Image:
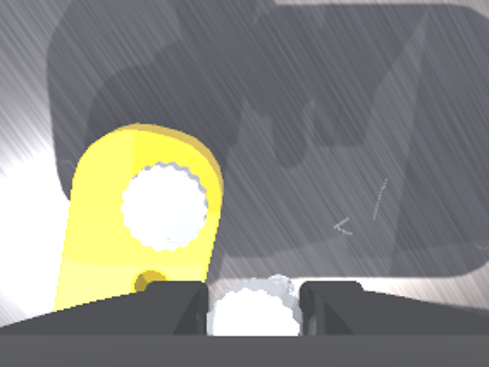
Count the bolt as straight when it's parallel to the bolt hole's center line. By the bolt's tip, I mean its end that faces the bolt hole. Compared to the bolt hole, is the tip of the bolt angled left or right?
Right.
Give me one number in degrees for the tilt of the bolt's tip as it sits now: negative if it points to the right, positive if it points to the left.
-13°
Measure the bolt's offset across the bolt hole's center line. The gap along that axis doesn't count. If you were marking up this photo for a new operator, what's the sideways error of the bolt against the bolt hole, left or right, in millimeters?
Right, 22.8 mm
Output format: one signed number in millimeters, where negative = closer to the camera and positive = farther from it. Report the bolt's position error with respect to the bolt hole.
-6.5
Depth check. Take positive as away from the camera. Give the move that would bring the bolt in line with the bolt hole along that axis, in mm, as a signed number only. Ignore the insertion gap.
+6.5
